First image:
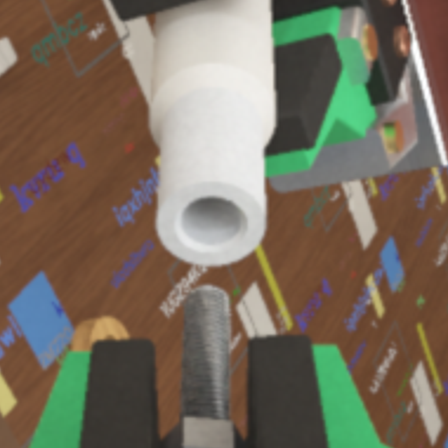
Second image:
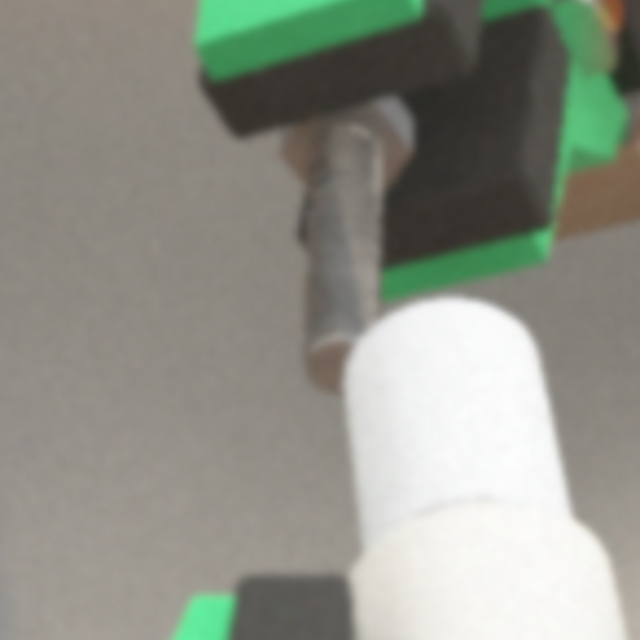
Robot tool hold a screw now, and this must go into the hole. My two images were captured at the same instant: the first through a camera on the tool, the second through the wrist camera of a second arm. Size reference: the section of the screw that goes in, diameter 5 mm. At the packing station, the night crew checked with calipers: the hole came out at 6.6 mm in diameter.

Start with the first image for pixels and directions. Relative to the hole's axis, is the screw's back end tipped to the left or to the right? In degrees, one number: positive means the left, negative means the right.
0

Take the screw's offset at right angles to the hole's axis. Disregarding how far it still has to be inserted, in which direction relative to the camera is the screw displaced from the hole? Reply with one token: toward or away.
away

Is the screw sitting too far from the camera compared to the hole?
Yes

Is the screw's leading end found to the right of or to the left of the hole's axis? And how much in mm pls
0.3 mm left

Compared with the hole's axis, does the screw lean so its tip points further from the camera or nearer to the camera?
further
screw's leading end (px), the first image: [206, 302]
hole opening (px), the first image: [211, 225]
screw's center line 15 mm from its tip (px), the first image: [205, 402]
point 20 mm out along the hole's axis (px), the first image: [209, 370]
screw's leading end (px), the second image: [342, 368]
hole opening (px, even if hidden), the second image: [441, 378]
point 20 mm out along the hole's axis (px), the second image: [408, 173]
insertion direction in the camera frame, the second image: [0.11, 0.80, -0.59]
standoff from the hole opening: 5.0 mm
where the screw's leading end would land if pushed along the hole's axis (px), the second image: [349, 423]
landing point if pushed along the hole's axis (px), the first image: [207, 269]

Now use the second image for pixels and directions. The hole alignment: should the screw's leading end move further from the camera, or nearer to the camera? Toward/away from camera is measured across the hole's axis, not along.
nearer

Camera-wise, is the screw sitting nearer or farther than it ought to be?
farther
